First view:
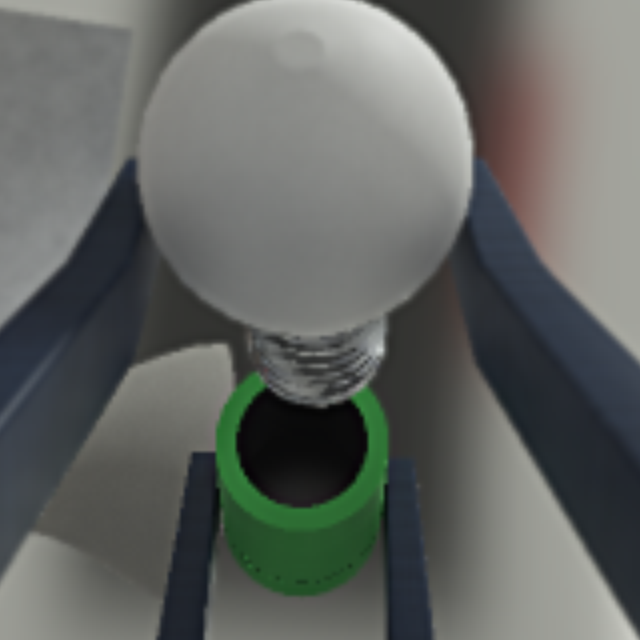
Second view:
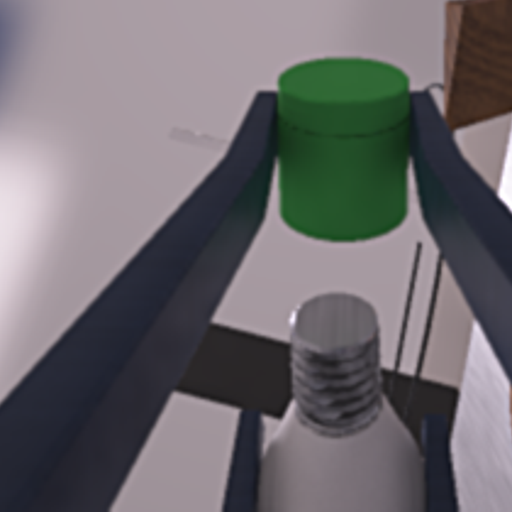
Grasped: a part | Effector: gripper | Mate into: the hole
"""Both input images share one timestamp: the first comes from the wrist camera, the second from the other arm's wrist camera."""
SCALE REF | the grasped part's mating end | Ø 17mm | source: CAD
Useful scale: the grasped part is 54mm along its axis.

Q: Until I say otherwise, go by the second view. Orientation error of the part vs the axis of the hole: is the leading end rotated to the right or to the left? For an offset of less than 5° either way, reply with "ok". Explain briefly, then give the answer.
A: Leading end at (334, 318)
30 mm back along its center line: (340, 462)
If it were straight, that would be at (334, 462)
The difference has a component of 6.3 px to the right
At about 5.21 px/mm, that's 6.3 / 5.21 = 1.2 mm
Its rear end leans asin(1.2 / 30) = 2° that way, so its leading end points to the left
Answer: ok

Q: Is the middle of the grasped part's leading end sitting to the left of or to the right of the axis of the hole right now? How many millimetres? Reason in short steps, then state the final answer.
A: Leading end at (334, 318), hole at (343, 206)
Gap along the axis ≈ 23.1 mm
Pushed straight in, it lands at (334, 201)
Its miss has a component of 9.4 px to the left
Scale that way ≈ 5.52 px/mm
Offset = 9.4 / 5.52 = 1.7 mm
Answer: Left, 1.7 mm
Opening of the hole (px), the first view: (302, 439)
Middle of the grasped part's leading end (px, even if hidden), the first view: (316, 342)
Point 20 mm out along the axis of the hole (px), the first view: (302, 367)
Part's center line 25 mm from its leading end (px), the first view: (309, 227)
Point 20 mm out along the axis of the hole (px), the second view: (343, 308)
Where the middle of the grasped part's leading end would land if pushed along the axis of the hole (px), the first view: (315, 428)

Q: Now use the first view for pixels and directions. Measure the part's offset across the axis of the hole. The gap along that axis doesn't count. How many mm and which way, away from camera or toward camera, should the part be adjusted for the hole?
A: 1.6 mm toward the camera.
